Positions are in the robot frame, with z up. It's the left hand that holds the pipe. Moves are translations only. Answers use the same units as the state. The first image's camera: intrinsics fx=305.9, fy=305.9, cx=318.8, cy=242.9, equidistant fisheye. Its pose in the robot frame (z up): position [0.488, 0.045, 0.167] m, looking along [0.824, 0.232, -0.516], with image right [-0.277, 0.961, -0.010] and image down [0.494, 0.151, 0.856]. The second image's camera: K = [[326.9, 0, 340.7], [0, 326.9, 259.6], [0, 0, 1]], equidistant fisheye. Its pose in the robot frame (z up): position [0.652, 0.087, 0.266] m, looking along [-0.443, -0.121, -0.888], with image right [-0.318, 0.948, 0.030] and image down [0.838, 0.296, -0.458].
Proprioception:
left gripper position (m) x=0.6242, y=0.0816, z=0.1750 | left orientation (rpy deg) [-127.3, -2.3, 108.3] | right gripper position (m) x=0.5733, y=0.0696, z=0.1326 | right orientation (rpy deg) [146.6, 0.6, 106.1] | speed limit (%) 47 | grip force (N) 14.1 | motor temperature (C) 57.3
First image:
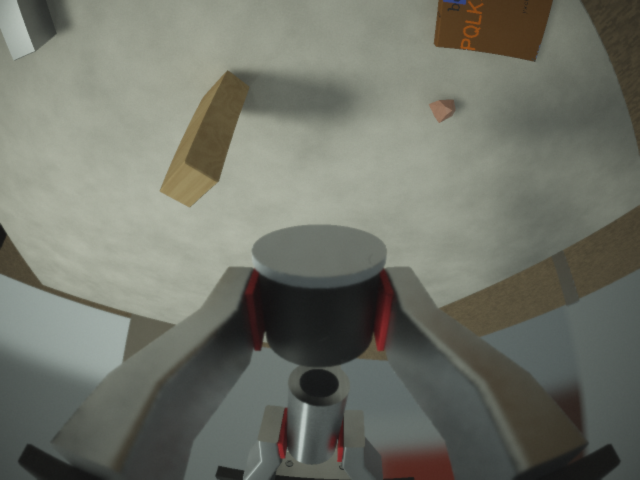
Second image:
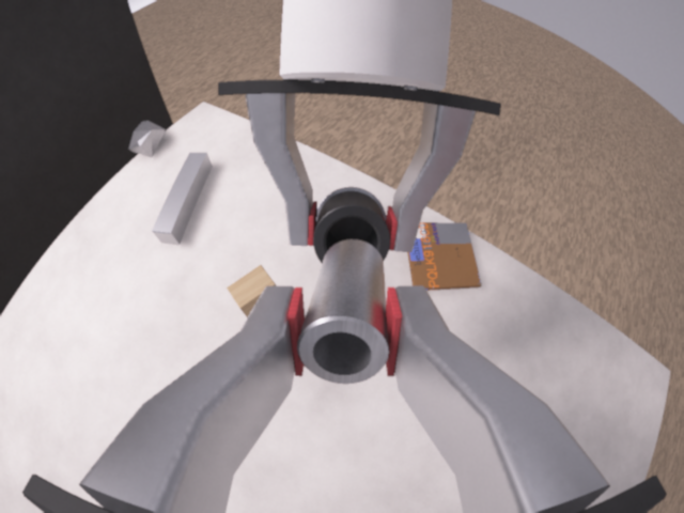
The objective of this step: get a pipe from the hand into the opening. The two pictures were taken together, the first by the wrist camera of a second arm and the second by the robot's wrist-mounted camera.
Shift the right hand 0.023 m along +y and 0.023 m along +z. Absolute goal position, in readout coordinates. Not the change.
x=0.5733, y=0.0926, z=0.1556
